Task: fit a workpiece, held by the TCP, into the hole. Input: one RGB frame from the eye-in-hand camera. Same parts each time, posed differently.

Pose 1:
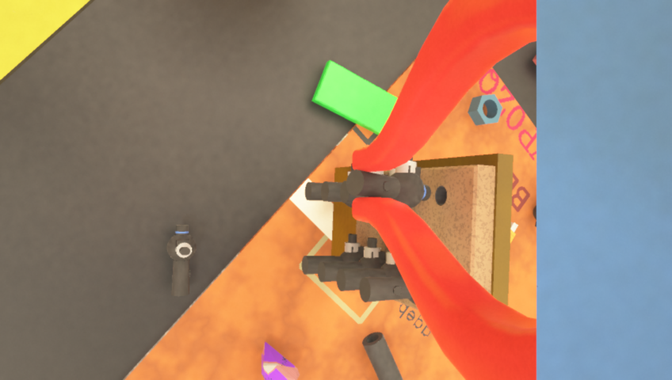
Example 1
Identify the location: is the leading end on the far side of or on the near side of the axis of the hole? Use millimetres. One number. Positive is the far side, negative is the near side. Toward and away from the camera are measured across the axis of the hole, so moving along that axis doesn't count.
+2.4
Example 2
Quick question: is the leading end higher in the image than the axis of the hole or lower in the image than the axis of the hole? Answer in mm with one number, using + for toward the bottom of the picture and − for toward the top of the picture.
-0.8
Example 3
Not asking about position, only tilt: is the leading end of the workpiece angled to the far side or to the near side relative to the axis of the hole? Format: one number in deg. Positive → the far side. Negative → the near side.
+16

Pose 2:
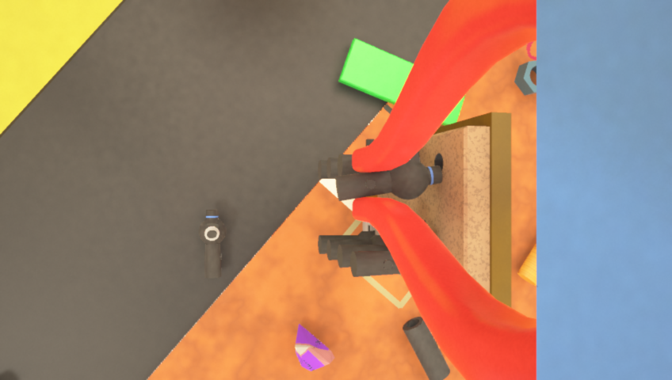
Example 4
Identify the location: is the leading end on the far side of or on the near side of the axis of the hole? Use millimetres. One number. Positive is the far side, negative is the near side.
-2.5
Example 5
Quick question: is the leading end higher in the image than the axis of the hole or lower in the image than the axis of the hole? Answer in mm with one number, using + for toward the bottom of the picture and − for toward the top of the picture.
+3.6
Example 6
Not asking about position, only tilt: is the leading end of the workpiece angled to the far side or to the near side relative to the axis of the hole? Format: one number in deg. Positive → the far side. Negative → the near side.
-7

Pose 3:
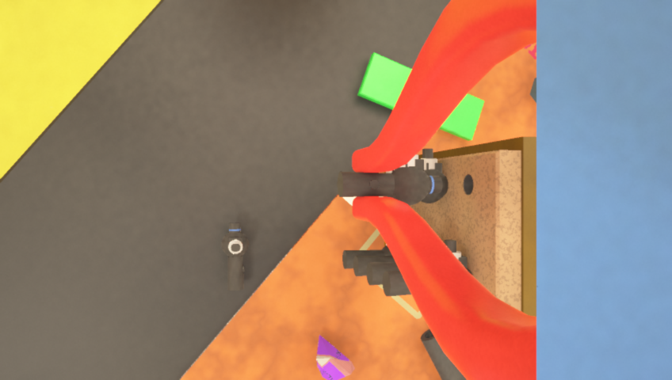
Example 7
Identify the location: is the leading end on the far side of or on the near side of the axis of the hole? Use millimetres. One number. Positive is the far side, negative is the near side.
0.0
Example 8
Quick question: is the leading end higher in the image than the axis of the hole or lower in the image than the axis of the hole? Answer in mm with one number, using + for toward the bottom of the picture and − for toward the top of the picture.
0.0
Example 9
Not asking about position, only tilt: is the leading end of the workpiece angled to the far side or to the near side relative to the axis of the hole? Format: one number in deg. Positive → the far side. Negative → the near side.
0
